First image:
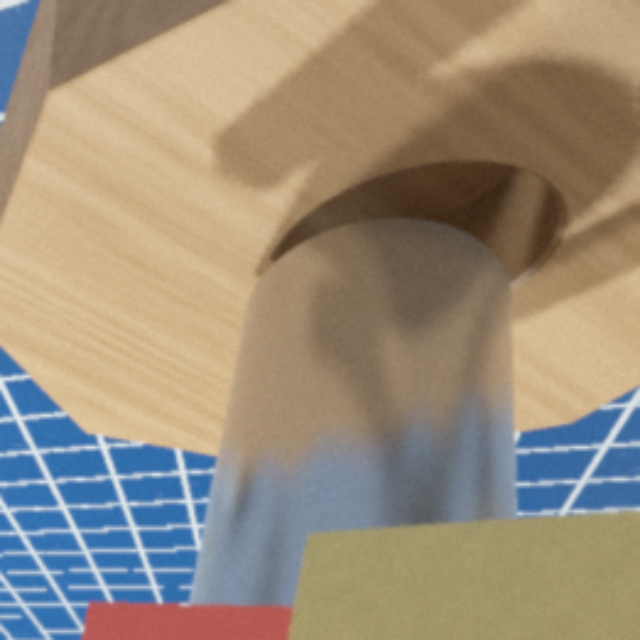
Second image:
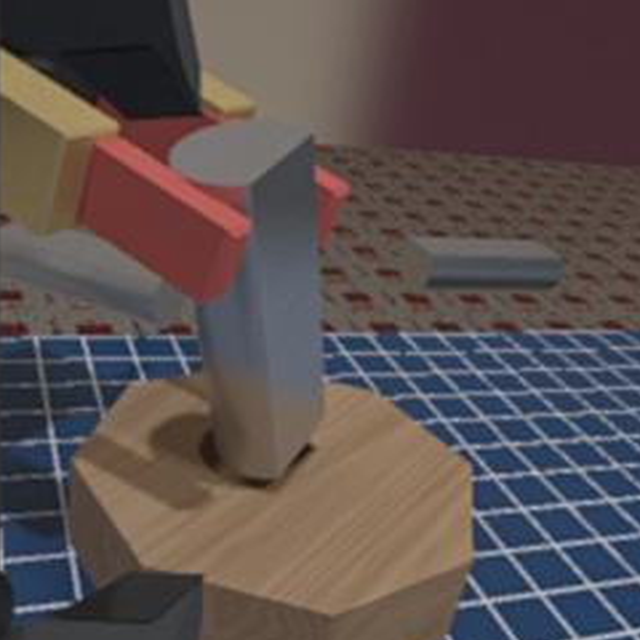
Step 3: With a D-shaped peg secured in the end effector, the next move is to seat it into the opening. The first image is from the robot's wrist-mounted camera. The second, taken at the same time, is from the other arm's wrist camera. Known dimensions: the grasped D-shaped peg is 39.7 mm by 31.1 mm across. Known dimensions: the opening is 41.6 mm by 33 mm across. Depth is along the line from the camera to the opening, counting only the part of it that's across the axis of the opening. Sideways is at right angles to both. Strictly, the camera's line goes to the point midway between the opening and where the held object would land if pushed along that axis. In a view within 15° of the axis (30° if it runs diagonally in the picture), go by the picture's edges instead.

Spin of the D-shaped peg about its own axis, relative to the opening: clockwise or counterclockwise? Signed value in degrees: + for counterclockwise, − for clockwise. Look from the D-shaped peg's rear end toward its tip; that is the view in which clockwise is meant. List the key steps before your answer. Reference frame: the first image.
Across its tip, its midline runs from (292, 369) to (458, 263)
Matched to the opening, that would run from (287, 365) to (463, 268)
So it's rolled about 5° counterclockwise
=> 5

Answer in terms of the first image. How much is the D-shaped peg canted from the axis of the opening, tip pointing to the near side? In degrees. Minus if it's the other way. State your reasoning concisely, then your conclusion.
If it were straight, the D-shaped peg would be seen about 56° from end-on
It's seen about 40° from end-on
Its rear end leans 56 - 40 = 16° to the near side, so its tip points to the far side
=> -16

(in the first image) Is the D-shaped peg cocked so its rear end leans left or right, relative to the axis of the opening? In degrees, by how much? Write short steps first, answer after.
Tip at (368, 321)
30 mm back along its center line: (356, 450)
If it were straight, that would be at (375, 478)
The difference has a component of 16.8 px left
At about 7.33 px/mm, that's 16.8 / 7.33 = 2.3 mm
Its rear end leans asin(2.3 / 30) = 4° that way, so its tip points right
=> 4° left
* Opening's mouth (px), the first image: (405, 259)
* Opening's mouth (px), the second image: (259, 452)
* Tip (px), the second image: (273, 436)
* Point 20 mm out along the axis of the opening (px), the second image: (268, 403)
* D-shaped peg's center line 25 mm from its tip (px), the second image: (268, 378)
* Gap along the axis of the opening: 10.4 mm
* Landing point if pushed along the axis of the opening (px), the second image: (269, 461)
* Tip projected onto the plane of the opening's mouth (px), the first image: (365, 271)

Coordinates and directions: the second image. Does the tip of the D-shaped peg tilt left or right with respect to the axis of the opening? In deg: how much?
11° right

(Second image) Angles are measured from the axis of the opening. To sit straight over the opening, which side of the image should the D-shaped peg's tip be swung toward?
Left

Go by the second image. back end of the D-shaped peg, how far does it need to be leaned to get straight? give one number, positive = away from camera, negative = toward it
+12°

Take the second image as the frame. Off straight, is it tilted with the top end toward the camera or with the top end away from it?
Top toward
